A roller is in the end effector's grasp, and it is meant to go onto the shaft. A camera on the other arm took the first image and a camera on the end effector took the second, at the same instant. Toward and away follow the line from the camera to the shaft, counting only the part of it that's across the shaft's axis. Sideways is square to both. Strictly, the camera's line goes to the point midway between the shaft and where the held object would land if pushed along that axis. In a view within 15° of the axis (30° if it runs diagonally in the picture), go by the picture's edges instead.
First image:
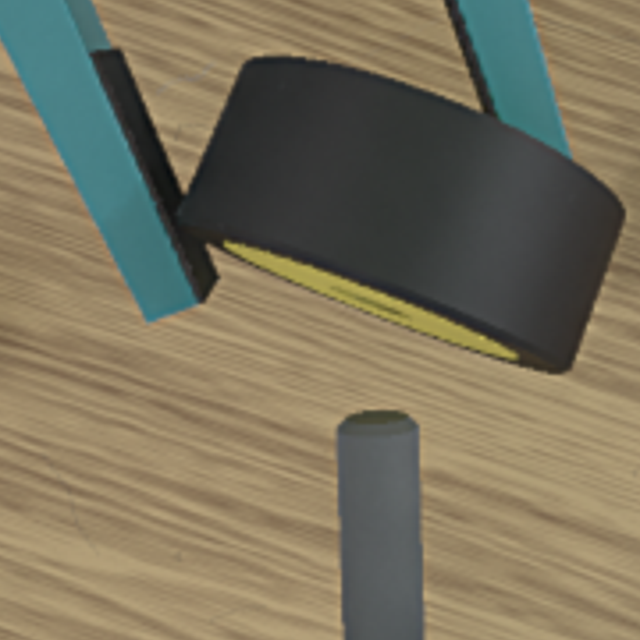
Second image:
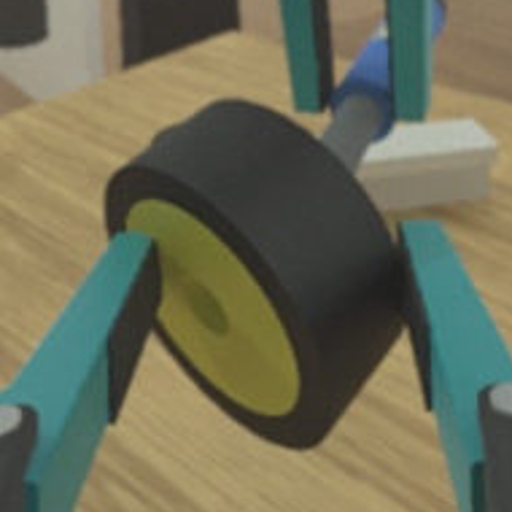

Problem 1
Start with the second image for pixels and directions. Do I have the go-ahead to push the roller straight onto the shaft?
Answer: Not yet. Tilt the roller's rear end 13.2 degrees to the right and 22.2 degrees toward the viewer, pivoting on its leading end. Move the roller 1.0 mm to the right and 2.0 mm away from the viewer. Then push it straight on.

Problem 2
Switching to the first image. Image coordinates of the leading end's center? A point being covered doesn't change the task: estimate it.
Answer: [371, 303]

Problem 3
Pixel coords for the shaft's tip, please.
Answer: [377, 416]

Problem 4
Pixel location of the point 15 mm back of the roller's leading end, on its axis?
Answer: [418, 184]

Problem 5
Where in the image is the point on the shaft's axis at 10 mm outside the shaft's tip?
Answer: [374, 332]

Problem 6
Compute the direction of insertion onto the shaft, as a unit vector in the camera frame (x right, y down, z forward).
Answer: [0.03, 1.00, 0.05]

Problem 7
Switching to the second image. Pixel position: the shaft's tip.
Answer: [315, 192]

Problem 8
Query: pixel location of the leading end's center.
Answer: [289, 223]

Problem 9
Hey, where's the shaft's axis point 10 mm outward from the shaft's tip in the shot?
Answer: [297, 223]

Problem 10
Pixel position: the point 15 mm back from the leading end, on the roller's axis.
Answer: [225, 287]

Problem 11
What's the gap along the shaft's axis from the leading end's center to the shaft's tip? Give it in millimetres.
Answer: 13.8 mm

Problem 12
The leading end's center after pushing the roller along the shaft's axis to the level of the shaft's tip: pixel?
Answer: [315, 181]

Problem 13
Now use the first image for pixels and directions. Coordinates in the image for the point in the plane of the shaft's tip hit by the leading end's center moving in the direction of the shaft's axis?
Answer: [375, 421]

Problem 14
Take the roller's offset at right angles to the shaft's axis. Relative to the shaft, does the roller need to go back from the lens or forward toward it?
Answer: Back from the lens, 2.2 mm.

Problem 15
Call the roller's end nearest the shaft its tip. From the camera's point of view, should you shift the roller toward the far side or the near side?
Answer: The far side
